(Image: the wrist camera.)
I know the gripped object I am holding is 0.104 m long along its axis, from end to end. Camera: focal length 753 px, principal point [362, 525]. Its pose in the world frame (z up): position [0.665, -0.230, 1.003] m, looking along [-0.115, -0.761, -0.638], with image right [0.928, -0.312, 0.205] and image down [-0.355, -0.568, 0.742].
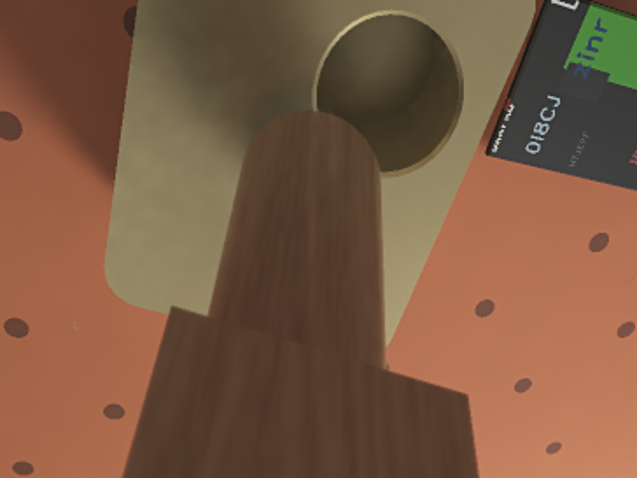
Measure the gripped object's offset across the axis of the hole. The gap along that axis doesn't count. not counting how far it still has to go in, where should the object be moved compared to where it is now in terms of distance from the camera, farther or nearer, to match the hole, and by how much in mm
nearer, 6.5 mm
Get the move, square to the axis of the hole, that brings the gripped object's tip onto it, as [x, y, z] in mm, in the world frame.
[16.8, 5.3, 1.0]
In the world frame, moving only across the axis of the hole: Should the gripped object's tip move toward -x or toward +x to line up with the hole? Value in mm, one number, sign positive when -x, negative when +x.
-16.8
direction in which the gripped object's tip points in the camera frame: [0.00, -0.77, 0.64]
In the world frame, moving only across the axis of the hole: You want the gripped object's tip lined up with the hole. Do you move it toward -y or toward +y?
+y
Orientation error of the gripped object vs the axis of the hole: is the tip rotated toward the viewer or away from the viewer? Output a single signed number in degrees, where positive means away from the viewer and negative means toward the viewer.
-1
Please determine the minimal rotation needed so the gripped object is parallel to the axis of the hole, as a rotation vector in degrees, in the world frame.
[0, 7, 0]
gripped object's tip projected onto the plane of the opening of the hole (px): [309, 166]
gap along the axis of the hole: 5.7 mm
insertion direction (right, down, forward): [-0.11, -0.73, 0.67]
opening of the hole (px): [388, 100]
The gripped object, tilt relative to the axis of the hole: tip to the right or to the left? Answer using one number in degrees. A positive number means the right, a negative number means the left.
7
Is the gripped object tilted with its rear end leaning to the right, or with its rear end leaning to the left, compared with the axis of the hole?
left
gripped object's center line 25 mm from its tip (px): [304, 254]
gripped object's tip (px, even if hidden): [312, 179]
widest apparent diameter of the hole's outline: 159 px
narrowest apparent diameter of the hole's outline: 141 px
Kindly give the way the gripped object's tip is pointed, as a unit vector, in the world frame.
[0.20, -0.05, -0.98]
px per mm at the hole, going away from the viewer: 6.2
